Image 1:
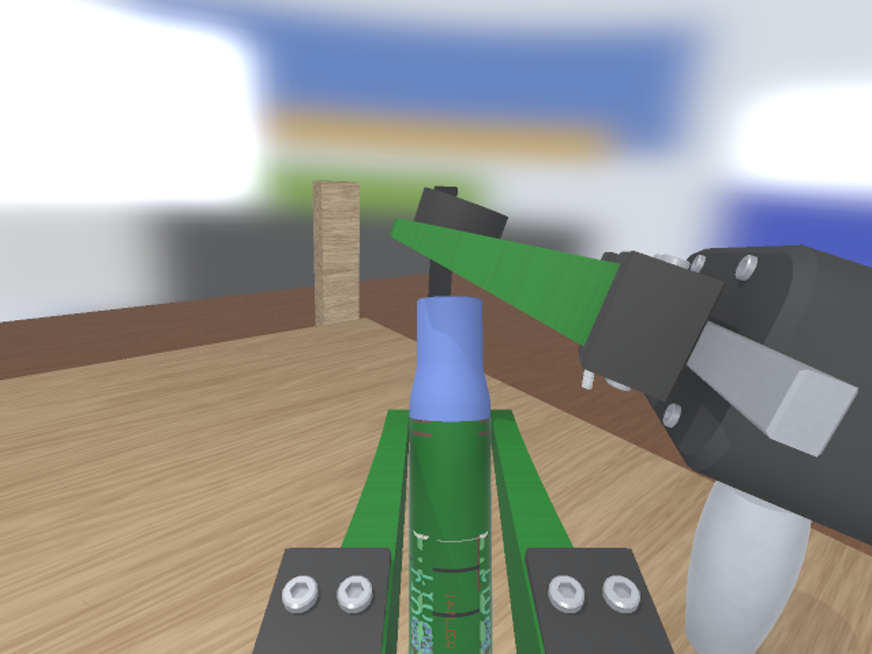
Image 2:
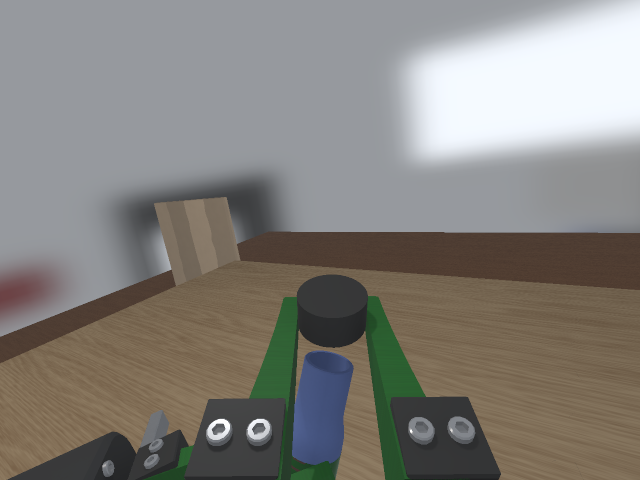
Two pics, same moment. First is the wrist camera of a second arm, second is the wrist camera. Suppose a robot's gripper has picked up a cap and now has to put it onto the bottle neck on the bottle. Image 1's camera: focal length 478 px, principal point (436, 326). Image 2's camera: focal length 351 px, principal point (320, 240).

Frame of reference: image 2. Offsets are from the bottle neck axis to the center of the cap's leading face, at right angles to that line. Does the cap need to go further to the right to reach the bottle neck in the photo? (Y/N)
Y
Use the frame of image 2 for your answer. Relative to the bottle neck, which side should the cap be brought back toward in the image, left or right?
Right
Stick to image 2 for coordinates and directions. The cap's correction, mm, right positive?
2 mm
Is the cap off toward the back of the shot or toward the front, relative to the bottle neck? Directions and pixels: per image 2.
Toward the front
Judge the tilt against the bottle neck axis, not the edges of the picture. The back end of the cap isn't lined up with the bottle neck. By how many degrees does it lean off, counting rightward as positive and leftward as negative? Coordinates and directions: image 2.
-8°
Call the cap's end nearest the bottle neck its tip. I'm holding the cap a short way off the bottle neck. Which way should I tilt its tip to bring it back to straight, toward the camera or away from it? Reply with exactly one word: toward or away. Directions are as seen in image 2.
toward
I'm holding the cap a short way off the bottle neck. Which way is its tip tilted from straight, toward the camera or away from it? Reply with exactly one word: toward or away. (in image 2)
away
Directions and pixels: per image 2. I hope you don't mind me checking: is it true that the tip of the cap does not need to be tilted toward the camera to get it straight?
No
